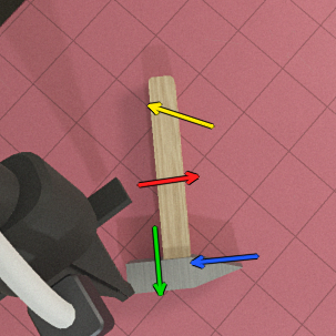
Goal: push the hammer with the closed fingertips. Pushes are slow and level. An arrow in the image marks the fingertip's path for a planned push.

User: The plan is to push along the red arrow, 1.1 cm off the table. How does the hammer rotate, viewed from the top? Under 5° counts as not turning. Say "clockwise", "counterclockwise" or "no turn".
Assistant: clockwise
